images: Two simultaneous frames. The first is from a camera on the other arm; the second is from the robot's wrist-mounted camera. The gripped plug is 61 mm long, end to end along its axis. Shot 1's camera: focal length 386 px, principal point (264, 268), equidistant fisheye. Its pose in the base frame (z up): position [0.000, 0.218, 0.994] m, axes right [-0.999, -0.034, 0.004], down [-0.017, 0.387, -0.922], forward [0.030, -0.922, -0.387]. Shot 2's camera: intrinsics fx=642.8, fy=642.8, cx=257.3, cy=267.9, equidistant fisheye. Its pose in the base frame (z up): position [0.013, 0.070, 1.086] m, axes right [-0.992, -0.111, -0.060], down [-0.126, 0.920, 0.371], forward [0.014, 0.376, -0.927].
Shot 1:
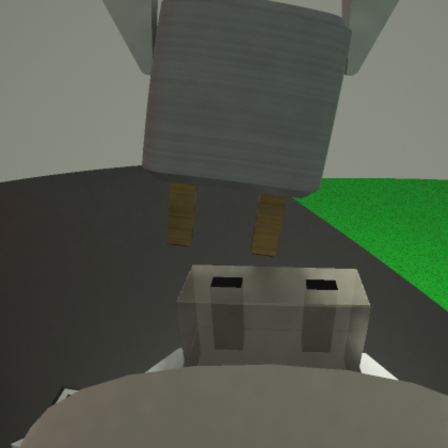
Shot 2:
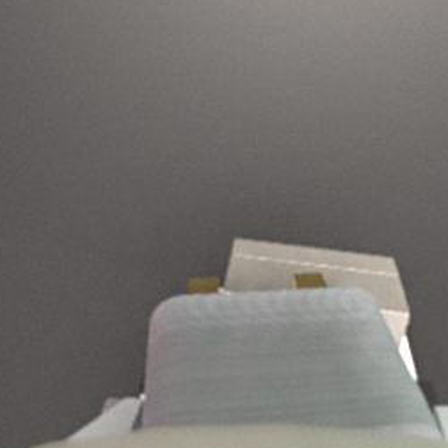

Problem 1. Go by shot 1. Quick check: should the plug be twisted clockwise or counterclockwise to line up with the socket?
clockwise
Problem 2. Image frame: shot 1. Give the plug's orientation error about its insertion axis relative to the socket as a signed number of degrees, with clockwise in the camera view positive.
-6.4°
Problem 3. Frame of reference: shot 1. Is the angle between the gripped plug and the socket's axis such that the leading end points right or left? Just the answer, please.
left
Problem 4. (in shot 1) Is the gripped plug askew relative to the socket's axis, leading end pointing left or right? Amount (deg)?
left, 8.9°
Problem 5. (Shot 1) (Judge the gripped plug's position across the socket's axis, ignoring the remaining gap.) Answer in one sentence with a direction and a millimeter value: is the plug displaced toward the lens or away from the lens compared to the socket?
It is displaced 15 mm away from the lens.
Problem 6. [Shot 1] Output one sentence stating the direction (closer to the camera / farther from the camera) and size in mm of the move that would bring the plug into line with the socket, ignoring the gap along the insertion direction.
Move it 15 mm closer to the camera.
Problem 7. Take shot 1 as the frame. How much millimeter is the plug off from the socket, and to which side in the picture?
13 mm to the left
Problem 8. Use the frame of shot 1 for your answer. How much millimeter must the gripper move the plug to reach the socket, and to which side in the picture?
13 mm to the right
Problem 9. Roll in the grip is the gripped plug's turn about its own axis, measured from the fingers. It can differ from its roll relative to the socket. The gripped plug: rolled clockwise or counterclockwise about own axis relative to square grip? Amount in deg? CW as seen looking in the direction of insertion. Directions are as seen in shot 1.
clockwise, 0.1°
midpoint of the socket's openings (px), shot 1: (274, 283)
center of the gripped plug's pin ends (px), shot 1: (220, 248)
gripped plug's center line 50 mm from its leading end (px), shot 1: (250, 50)
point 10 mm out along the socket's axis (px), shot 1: (275, 243)
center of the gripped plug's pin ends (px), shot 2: (255, 282)
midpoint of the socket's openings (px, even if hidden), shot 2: (311, 337)
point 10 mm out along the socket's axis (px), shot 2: (312, 362)
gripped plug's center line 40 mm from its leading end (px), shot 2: (279, 400)
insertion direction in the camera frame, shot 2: [0.06, -0.44, 0.90]
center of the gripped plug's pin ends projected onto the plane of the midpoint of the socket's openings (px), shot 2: (256, 277)
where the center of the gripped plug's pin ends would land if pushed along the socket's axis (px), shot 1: (221, 257)
